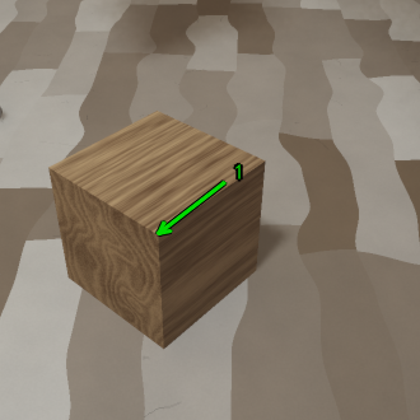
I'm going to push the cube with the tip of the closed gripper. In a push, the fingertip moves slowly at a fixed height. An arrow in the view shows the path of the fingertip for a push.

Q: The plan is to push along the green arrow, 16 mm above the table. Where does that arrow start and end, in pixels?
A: From (223, 182) to (159, 233)

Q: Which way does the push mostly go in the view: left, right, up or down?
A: left

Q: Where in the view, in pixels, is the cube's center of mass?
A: (160, 223)

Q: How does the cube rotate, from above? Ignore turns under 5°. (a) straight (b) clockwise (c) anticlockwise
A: c
